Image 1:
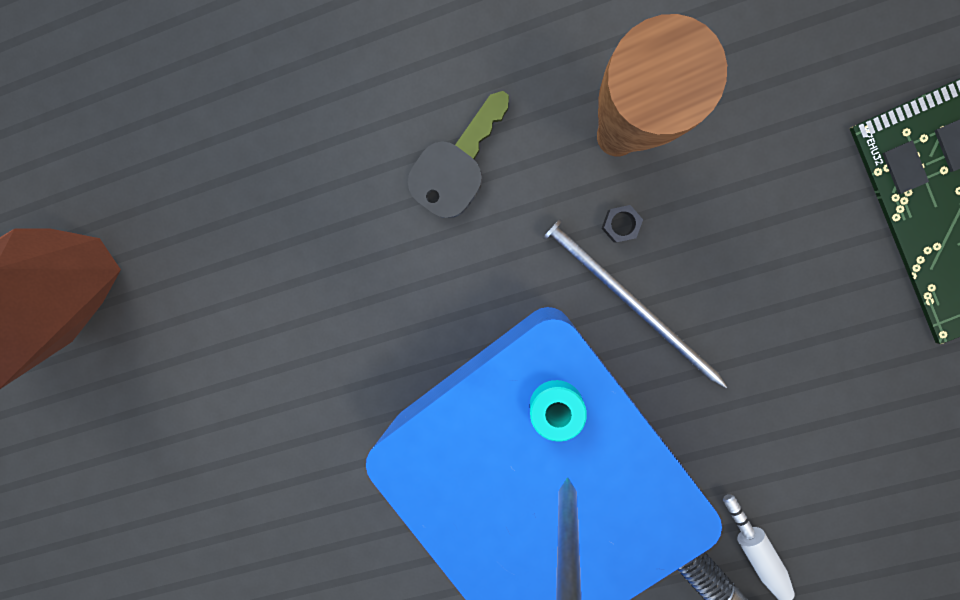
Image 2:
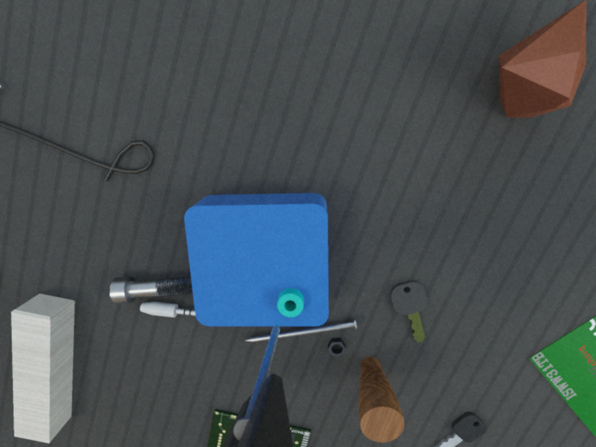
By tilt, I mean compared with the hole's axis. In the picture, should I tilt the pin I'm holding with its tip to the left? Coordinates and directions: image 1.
Yes
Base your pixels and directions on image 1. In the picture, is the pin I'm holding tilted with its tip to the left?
No
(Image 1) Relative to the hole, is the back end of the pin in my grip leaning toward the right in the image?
No
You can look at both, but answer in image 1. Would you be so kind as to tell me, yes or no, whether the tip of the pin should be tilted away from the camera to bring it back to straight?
Yes
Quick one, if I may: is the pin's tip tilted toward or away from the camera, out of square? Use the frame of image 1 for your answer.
Toward
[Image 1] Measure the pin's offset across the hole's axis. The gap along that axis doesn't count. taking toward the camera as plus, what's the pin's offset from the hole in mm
-5 mm
